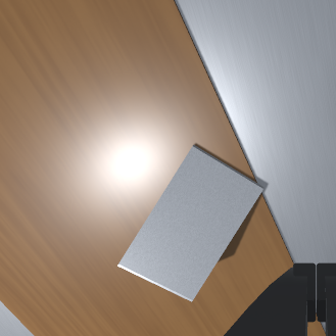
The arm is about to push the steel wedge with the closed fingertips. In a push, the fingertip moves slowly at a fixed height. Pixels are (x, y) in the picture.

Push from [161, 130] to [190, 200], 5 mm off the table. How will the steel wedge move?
It slides, and turns clockwise by about 25° (seen from above).
